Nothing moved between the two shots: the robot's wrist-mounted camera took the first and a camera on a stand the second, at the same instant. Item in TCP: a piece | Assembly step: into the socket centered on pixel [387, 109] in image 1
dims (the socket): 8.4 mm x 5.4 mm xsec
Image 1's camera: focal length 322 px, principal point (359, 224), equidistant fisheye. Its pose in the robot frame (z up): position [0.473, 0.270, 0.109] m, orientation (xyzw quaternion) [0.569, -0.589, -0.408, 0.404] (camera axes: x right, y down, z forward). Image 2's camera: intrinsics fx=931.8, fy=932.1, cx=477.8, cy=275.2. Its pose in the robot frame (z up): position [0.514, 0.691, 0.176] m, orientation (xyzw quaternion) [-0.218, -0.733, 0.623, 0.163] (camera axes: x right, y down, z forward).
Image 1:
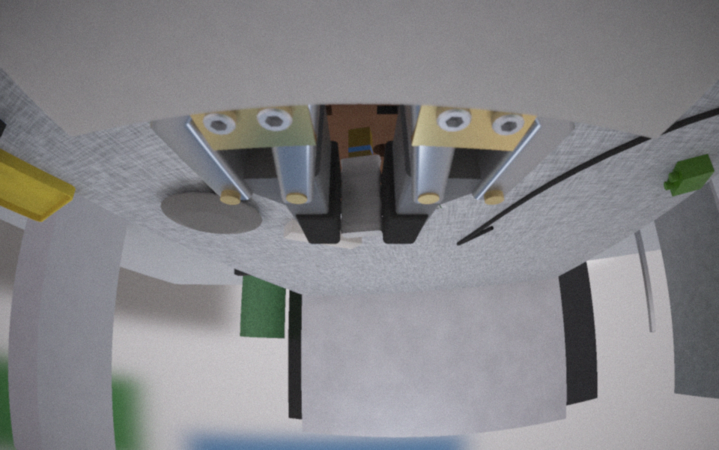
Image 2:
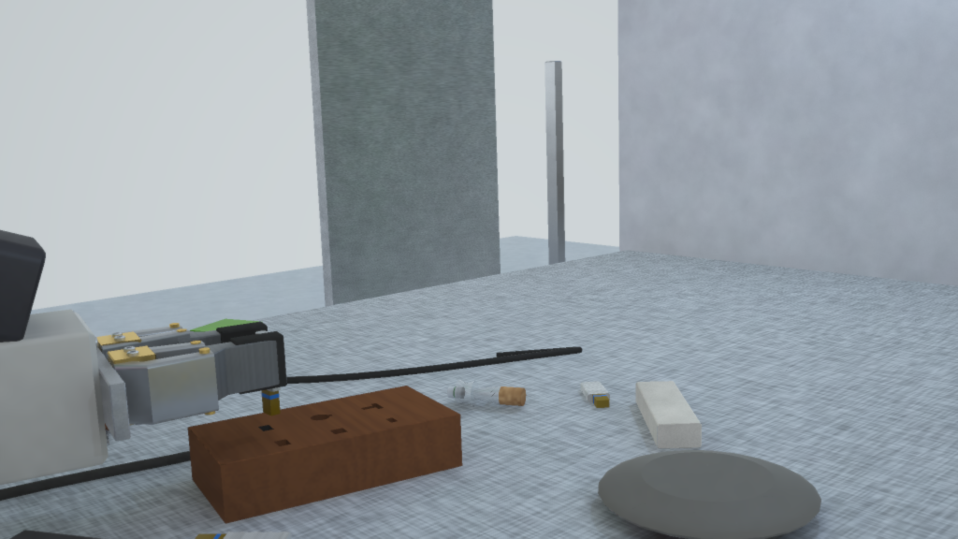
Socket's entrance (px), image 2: (266, 428)
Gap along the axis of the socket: 10.4 mm
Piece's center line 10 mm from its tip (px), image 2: (270, 393)
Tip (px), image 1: (360, 131)
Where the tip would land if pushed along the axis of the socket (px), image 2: (273, 433)
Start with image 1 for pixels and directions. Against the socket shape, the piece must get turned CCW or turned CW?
CW
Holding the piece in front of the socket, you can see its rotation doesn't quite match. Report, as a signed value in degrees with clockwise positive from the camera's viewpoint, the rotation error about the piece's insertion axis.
-12 degrees
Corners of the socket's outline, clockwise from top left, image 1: (377, 105), (399, 105), (397, 114), (376, 114)
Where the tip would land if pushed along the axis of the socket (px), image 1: (360, 110)
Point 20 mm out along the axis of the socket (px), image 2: (263, 388)
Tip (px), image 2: (271, 413)
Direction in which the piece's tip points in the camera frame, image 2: [0.03, 0.98, 0.17]
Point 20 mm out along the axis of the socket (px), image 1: (391, 153)
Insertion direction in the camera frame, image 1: [-0.01, -0.94, 0.34]
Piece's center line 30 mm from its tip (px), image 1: (361, 207)
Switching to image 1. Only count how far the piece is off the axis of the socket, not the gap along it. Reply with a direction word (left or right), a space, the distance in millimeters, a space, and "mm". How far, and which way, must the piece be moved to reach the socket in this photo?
right 10.6 mm
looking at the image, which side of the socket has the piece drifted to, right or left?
left
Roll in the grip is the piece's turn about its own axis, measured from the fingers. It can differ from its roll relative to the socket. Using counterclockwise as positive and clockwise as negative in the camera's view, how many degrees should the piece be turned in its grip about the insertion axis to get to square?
-12°
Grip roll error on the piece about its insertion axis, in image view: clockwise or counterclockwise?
counterclockwise
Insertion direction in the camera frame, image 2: [0.03, 0.98, 0.17]
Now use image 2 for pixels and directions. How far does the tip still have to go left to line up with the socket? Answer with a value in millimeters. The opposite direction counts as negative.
3.2
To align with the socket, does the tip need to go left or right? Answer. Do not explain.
Left
